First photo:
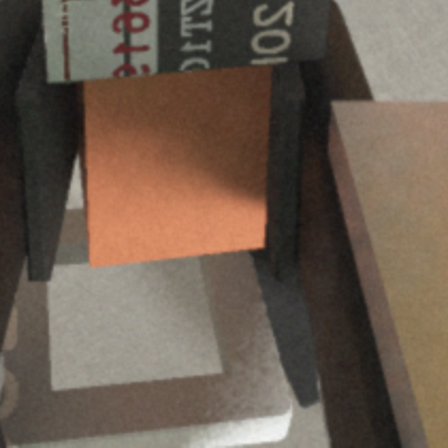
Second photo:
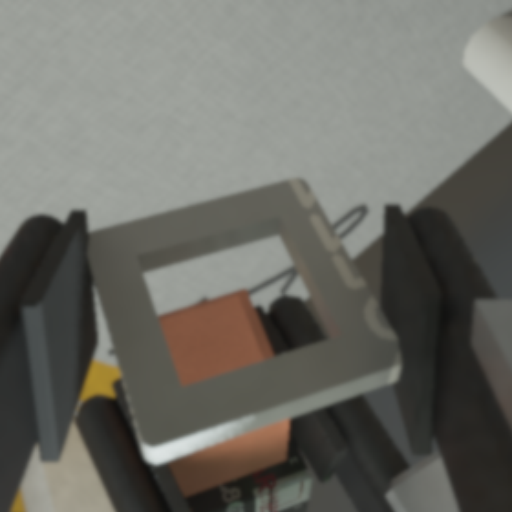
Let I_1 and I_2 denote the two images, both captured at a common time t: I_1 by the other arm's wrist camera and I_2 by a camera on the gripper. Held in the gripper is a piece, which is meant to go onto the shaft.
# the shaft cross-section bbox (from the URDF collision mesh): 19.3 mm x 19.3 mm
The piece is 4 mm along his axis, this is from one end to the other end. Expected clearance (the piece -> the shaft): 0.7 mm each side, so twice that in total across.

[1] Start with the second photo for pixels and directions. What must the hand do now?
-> Swing the piece's back end 5° toward the camera, pivoting on its leading end. Move the piece 4 mm left and 1 mm away from the camera. Then slide it straight on.

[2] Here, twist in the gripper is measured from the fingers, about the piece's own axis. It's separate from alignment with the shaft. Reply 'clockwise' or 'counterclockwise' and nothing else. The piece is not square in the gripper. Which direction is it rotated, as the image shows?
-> counterclockwise

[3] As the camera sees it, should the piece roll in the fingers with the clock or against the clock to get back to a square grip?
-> with the clock
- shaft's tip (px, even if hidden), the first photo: (164, 209)
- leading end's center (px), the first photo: (132, 304)
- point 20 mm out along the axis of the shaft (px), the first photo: (162, 326)
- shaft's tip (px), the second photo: (205, 354)
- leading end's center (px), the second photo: (235, 312)
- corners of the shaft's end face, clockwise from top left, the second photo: (141, 325), (238, 295), (273, 383), (169, 419)
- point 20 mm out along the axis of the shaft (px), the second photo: (198, 281)
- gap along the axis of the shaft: 13 mm
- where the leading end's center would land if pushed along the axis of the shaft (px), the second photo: (236, 357)
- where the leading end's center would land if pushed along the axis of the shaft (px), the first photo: (132, 225)
